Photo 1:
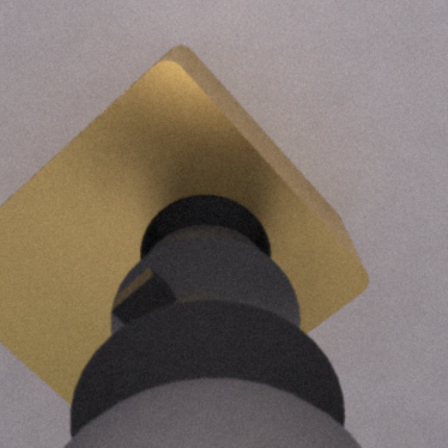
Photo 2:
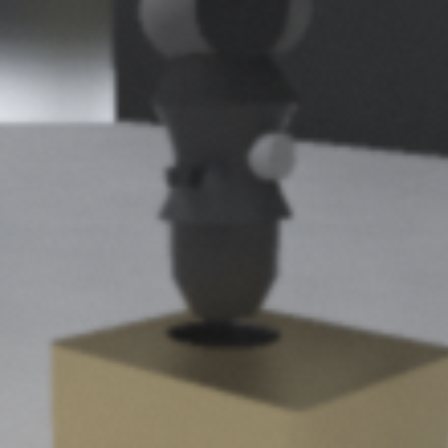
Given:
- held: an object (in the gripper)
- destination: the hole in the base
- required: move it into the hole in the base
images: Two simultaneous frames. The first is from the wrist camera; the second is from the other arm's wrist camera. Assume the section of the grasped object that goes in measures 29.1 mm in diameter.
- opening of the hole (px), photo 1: (205, 256)
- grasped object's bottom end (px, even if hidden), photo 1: (204, 267)
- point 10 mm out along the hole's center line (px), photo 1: (203, 275)
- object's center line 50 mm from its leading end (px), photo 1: (208, 409)
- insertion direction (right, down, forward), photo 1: [0.01, -0.28, 0.96]
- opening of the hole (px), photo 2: (223, 333)
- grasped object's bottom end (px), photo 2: (224, 313)
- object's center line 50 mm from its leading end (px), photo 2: (225, 119)
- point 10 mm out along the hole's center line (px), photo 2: (224, 297)
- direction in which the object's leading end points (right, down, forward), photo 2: [0.02, 0.95, 0.30]
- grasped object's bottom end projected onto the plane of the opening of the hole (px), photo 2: (223, 333)
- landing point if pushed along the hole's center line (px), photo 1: (205, 256)
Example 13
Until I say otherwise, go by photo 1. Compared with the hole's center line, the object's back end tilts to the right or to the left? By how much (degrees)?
right, 3°
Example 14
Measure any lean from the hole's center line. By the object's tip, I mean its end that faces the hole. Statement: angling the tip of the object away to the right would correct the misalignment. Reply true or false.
true
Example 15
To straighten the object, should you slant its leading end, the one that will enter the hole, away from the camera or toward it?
toward
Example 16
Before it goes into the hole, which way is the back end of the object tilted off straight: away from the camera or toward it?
The back end is tilted 2° toward the camera.
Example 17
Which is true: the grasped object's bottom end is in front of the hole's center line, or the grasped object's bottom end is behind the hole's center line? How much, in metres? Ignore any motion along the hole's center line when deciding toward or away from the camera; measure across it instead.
behind, 0.0001 m
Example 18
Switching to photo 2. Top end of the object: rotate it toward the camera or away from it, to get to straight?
Toward
